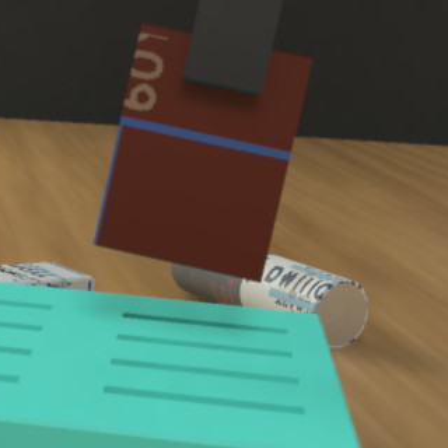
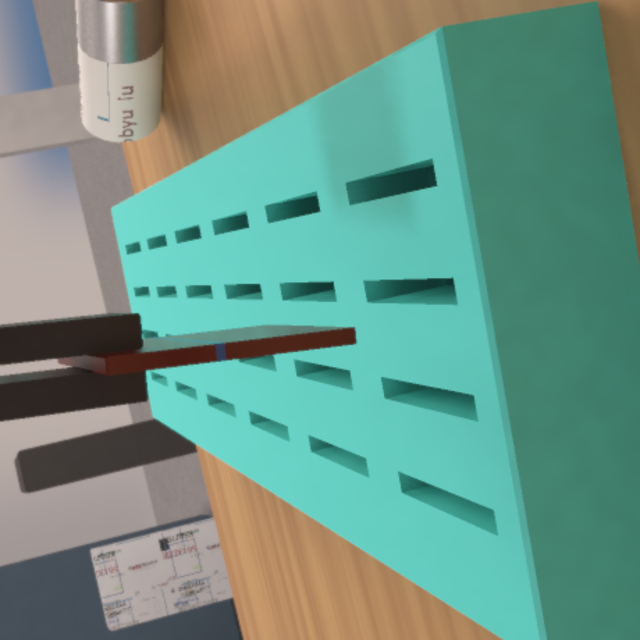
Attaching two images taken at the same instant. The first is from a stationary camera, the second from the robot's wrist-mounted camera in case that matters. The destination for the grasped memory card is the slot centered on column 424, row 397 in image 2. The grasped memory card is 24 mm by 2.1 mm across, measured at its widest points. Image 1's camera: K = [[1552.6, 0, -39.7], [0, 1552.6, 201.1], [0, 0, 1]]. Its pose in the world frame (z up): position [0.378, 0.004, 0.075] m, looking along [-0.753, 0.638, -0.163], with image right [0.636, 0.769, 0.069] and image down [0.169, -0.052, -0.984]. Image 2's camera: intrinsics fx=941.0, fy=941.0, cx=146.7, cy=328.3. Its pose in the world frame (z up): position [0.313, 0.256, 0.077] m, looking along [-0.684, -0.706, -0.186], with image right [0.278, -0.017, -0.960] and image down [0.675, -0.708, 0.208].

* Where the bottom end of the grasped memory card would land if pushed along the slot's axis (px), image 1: [168, 347]
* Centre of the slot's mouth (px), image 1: [204, 371]
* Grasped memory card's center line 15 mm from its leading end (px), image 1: [199, 159]
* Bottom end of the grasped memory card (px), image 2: [309, 333]
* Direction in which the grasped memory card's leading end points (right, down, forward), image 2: [0.94, -0.11, 0.32]
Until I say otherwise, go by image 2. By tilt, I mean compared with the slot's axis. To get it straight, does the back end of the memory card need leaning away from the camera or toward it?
Away from the camera
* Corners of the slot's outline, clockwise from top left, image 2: [380, 376], [473, 395], [478, 421], [384, 398]
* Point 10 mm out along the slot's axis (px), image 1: [211, 299]
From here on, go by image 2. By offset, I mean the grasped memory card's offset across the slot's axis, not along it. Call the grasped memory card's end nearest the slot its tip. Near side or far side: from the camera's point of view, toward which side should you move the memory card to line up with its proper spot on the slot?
Near side
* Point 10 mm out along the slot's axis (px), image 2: [355, 413]
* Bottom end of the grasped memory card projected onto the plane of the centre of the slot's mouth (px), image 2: [392, 314]
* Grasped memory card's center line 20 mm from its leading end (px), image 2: [170, 350]
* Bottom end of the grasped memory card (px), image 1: [176, 263]
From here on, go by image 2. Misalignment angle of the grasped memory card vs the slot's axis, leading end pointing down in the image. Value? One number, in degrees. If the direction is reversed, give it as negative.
4.8
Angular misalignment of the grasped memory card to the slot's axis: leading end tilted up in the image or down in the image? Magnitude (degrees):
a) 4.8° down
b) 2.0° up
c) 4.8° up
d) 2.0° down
a
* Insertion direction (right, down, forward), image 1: [-0.07, 0.98, 0.16]
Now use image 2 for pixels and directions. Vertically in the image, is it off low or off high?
High
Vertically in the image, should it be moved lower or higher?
Lower
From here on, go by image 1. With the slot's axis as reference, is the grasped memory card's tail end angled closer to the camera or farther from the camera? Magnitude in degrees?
6.2° farther
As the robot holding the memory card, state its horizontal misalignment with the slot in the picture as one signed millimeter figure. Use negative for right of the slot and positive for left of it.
+5 mm
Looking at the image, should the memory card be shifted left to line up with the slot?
No
